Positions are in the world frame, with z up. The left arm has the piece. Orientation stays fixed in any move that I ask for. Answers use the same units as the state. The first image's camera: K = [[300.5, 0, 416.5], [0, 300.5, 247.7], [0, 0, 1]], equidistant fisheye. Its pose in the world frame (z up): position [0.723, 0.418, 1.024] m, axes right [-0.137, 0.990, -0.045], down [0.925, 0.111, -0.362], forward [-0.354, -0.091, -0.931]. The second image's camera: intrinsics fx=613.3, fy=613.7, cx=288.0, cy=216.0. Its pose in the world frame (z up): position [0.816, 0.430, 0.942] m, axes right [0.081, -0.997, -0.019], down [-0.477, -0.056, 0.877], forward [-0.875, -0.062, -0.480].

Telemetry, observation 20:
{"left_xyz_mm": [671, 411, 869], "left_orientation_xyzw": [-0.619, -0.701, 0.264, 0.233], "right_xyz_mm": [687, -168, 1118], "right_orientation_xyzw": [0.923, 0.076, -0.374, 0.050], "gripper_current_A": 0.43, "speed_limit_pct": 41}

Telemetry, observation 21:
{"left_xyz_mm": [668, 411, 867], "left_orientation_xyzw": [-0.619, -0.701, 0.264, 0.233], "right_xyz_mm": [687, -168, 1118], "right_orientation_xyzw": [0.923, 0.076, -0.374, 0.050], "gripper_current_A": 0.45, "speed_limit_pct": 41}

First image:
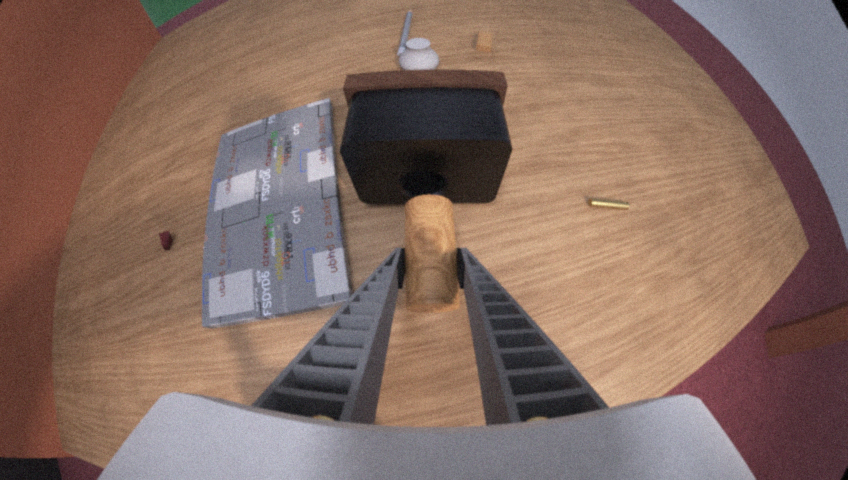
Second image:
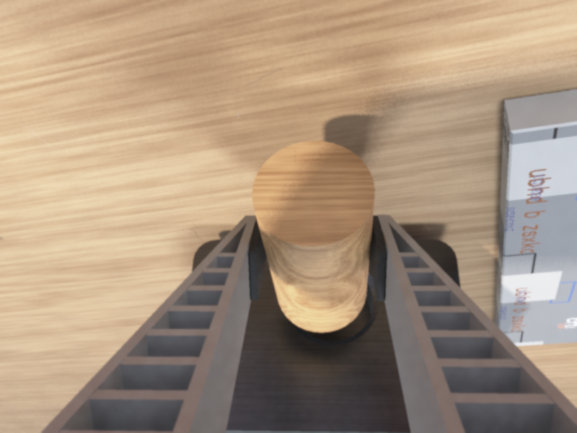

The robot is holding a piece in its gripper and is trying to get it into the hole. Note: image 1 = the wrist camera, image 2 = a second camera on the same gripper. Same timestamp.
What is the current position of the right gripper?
[687, -168, 1118]

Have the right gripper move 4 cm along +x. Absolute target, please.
[727, -168, 1118]

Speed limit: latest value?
41%
